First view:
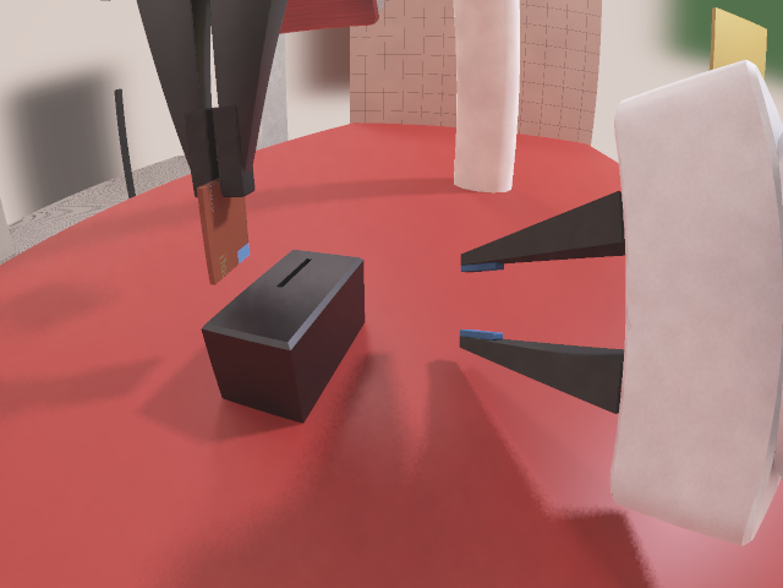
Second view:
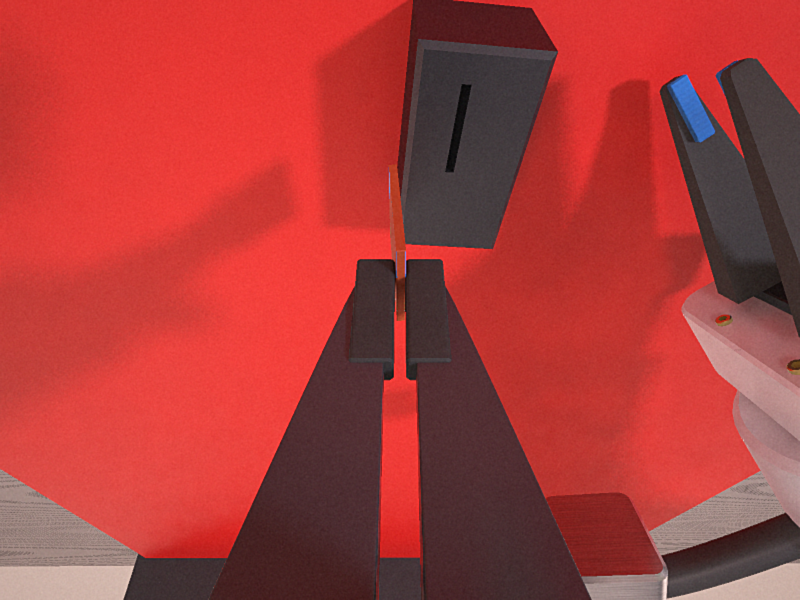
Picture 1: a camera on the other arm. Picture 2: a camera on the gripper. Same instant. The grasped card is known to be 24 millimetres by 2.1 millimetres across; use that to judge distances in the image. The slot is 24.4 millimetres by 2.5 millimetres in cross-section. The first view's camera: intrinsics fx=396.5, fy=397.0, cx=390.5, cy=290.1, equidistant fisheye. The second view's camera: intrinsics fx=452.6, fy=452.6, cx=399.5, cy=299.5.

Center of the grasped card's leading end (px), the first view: [231, 268]
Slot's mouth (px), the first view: [295, 272]
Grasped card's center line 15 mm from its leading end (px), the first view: [226, 227]
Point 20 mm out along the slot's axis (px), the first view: [290, 220]
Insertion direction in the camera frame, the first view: [-0.01, 0.87, 0.48]
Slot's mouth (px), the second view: [457, 131]
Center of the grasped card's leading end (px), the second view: [393, 202]
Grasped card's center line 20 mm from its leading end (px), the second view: [397, 252]
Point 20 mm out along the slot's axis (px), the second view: [465, 176]
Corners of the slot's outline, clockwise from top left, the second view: [461, 83], [471, 84], [453, 172], [444, 172]
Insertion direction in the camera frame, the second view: [-0.02, -0.76, 0.65]
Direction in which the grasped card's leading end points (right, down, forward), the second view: [-0.07, -0.76, 0.65]
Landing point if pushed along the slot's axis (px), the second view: [393, 185]
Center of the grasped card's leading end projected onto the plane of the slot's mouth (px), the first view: [234, 288]
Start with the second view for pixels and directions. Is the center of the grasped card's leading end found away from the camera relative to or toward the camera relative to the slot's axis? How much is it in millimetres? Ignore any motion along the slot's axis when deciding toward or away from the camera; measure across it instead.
Away, 14.3 mm
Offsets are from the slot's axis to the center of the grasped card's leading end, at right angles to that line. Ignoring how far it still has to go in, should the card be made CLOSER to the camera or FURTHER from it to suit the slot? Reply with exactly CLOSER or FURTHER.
CLOSER
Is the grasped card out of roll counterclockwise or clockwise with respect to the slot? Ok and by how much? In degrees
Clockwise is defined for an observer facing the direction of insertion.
Counterclockwise, 5°
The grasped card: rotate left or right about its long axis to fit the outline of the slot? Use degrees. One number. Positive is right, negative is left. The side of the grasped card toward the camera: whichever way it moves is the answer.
5
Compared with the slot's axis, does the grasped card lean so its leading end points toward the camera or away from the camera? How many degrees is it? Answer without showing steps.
Toward, 1°
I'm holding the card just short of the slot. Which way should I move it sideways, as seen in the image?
Right.
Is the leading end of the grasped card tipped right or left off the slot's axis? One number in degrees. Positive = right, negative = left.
-3
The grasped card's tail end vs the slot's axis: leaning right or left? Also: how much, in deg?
Right, 3°
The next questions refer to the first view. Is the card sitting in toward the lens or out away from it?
in
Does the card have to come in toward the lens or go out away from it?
out
